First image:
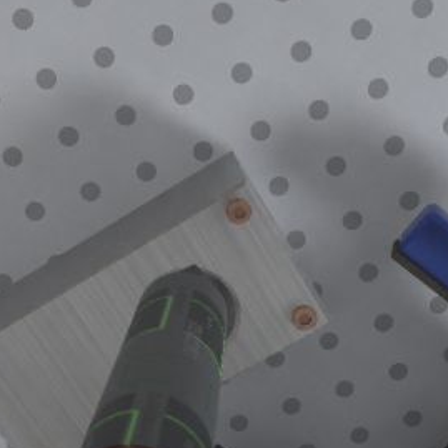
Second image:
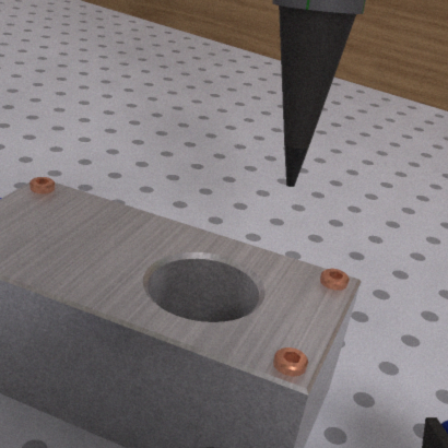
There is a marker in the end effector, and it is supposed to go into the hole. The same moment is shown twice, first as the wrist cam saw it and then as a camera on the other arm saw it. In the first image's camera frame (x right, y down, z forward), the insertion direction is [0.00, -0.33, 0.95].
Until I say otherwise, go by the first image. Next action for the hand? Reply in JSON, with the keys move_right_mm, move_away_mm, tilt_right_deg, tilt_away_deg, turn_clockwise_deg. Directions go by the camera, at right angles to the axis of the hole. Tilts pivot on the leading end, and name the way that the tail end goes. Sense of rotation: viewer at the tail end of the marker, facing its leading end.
{"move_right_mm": -3.4, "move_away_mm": 19.9, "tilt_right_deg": 7, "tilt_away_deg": 5, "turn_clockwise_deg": 0}
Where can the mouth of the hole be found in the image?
[188, 316]
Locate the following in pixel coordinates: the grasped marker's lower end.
[194, 267]
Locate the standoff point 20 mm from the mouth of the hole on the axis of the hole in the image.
[192, 347]
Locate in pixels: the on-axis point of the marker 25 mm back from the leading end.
[186, 299]
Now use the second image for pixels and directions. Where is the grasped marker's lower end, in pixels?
[290, 185]
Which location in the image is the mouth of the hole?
[204, 284]
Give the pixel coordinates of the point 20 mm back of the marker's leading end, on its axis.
[304, 91]
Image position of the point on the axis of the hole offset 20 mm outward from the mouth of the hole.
[215, 203]
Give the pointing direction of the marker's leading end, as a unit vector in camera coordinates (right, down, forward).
[-0.09, 0.89, 0.45]
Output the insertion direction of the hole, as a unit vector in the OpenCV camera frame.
[-0.11, 0.81, 0.57]
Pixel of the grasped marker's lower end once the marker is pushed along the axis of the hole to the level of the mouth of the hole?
[274, 264]
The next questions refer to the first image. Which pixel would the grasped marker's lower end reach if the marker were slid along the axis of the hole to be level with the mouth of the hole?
[189, 241]
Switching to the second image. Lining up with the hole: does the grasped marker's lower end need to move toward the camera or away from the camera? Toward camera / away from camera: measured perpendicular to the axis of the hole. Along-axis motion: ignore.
toward
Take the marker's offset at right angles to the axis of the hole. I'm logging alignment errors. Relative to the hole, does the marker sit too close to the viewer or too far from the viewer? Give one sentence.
It sits too far from the viewer.
